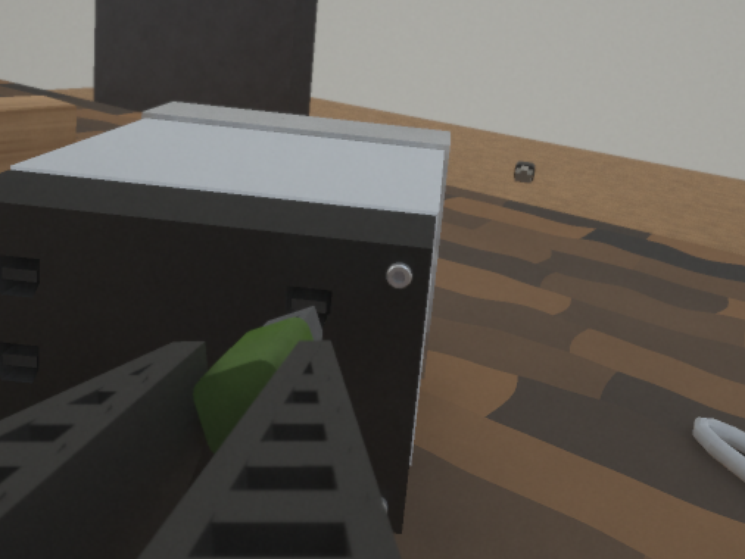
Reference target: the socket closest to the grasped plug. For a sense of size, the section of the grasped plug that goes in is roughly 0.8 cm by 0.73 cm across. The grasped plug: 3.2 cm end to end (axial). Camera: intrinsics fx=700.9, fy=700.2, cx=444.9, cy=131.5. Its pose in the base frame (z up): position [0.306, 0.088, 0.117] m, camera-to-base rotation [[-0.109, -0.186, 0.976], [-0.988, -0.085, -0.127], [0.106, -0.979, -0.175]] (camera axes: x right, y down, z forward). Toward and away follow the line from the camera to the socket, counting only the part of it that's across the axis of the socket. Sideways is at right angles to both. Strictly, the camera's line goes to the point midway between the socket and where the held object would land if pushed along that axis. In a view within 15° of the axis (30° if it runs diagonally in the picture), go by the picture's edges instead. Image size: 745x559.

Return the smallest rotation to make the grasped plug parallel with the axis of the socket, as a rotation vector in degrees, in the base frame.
[-1, -11, 0]
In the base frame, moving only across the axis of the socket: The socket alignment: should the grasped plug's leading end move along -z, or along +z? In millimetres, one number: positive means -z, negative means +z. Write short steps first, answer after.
Move right ≈ -0.5 mm, along [-0.12, -0.93, -0.35]
Move farther from the camera ≈ 1.4 mm, along [0.04, 0.34, -0.94]
z: -0.5 × -0.35 + 1.4 × -0.94 = -1.1 mm
Answer: 1.1
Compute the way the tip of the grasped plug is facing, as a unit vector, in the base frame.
[0.97, -0.12, -0.19]
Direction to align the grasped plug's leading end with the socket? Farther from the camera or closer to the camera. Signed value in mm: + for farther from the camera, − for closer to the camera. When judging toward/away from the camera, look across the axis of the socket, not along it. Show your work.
Tip at (298, 334), socket at (307, 307)
Gap along the axis ≈ 12.6 mm
Pushed straight in, it lands at (313, 302)
Its miss has a component of 7.2 px closer to the camera
Scale that way ≈ 5.13 px/mm
Offset = 7.2 / 5.13 = 1.4 mm
Answer: 1.4
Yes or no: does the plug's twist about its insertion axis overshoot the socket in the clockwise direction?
No
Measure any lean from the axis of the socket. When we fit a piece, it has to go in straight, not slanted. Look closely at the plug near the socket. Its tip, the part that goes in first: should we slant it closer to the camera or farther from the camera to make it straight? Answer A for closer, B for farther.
A
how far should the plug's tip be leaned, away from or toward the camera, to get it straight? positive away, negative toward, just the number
-10°
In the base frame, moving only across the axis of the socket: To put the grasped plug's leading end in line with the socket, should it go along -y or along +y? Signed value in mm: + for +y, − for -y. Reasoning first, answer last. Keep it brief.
Move right ≈ -0.5 mm, along [-0.12, -0.93, -0.35]
Move farther from the camera ≈ 1.4 mm, along [0.04, 0.34, -0.94]
y: -0.5 × -0.93 + 1.4 × 0.34 = 0.9 mm
Answer: 0.9
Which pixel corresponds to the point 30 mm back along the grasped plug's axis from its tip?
(248, 401)
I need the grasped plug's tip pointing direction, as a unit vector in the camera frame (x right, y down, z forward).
[-0.01, 0.02, 1.00]
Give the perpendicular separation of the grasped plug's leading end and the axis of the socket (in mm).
1.5 mm
